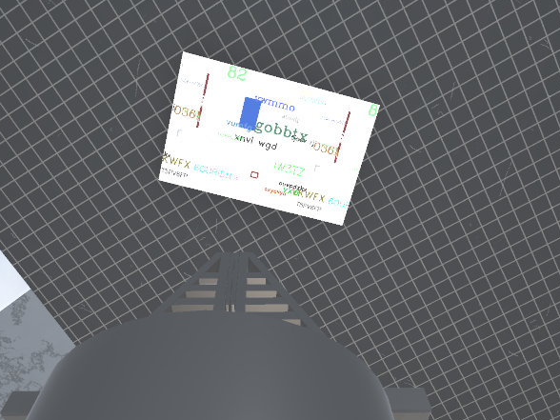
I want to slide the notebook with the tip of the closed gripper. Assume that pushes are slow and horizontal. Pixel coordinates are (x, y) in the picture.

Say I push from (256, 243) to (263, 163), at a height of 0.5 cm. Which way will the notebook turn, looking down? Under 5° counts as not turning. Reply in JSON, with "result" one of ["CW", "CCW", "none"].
{"result": "none"}
